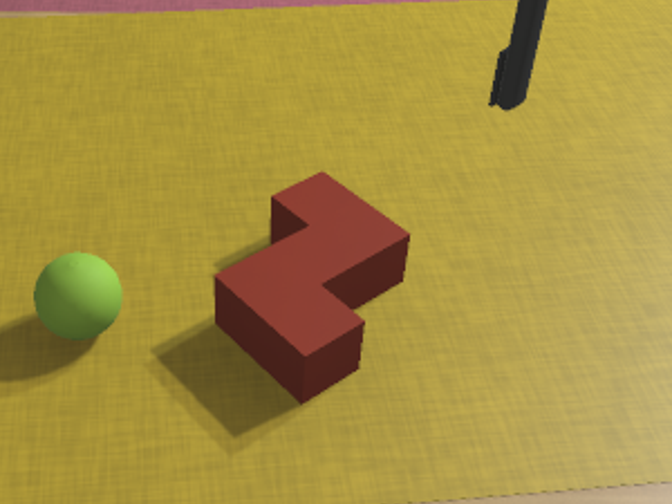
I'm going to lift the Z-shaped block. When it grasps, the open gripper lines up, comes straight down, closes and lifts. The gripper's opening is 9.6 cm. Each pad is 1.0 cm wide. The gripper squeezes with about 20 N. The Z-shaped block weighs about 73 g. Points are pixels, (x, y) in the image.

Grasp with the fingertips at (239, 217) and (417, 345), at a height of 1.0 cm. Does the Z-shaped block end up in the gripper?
Yes.
